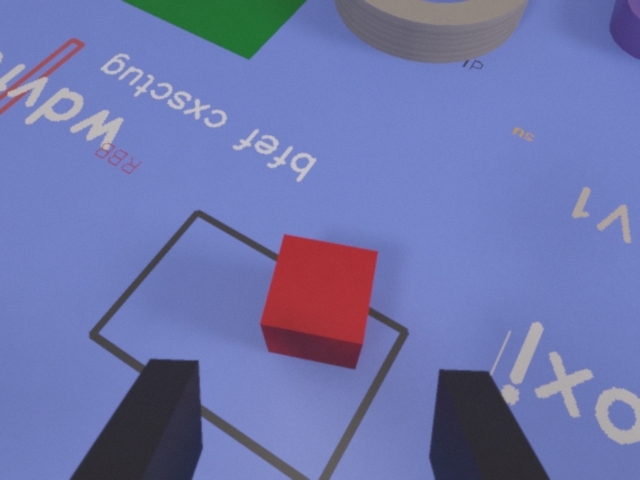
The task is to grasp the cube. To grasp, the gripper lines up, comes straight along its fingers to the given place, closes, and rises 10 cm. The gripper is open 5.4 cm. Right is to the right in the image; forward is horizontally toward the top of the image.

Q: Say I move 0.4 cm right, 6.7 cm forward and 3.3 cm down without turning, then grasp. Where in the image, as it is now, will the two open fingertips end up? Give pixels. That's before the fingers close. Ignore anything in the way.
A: (252, 224) and (403, 229)

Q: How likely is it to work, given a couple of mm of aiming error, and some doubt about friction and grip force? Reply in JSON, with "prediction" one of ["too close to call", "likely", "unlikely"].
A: {"prediction": "likely"}
